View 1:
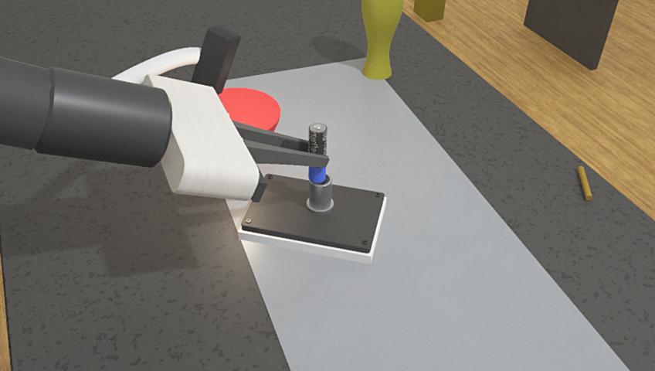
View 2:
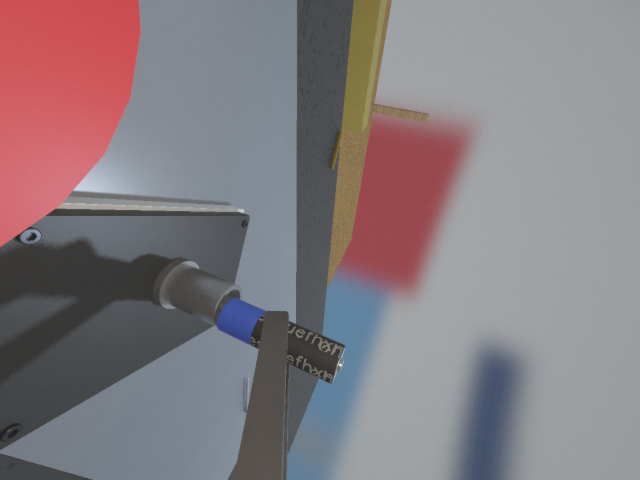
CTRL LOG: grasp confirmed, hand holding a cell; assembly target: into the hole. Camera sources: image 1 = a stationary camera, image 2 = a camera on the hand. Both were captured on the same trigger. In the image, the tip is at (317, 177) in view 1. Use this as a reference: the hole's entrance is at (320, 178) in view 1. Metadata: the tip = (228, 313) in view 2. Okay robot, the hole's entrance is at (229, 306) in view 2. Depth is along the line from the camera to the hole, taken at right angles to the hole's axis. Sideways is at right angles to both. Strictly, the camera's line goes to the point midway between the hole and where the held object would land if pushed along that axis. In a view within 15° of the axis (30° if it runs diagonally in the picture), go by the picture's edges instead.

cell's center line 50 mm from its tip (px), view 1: (317, 127)
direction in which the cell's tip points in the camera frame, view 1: [-0.02, 0.77, 0.63]
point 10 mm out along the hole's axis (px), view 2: (248, 315)
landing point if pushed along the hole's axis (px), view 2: (224, 312)
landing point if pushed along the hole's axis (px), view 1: (316, 179)
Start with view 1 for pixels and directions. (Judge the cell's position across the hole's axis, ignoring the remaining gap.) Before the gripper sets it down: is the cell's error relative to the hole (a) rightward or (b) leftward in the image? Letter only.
b
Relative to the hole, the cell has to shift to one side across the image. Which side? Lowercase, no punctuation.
right
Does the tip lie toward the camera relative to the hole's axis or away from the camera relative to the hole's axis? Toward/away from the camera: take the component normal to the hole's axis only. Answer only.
toward
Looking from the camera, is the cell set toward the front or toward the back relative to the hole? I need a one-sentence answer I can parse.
It is set toward the front.
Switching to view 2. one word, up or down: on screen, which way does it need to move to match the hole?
up
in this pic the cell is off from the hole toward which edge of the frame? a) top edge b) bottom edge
b
